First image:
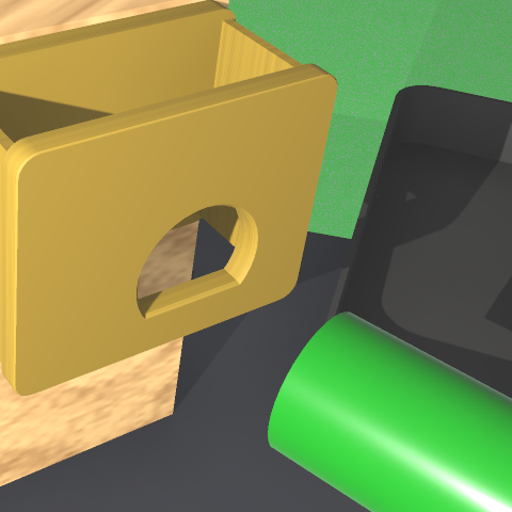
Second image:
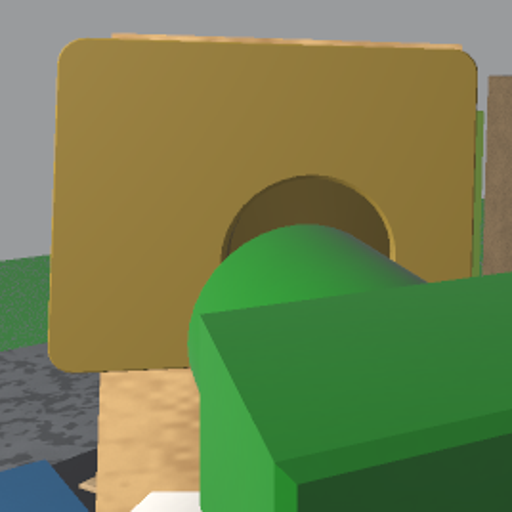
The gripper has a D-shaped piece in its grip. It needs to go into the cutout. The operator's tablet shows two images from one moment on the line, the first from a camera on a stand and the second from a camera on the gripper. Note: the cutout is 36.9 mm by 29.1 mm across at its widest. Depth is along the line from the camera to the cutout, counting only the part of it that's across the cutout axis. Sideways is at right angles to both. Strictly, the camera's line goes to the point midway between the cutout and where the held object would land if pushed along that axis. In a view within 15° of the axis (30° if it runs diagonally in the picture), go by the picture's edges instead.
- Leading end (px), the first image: (313,381)
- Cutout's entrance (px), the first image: (198,267)
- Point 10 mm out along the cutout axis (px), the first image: (221,289)
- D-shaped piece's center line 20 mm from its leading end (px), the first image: (390,426)
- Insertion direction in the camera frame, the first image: [-0.50, -0.51, 0.70]
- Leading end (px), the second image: (297,326)
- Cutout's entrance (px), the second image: (309,259)
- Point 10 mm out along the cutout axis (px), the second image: (307,270)
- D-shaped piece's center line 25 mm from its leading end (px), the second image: (335,371)
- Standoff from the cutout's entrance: 45 mm
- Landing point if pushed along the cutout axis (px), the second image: (311,265)
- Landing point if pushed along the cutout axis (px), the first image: (199,271)
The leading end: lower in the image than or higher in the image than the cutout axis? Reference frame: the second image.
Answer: Lower
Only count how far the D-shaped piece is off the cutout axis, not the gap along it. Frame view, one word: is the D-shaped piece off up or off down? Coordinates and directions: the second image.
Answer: down
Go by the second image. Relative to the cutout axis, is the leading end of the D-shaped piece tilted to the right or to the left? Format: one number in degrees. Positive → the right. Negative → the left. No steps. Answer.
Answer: -17
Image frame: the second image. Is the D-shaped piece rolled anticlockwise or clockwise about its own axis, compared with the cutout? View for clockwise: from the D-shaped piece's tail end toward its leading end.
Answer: Anticlockwise
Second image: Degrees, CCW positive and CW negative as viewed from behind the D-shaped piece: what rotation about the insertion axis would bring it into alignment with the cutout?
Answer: -2°
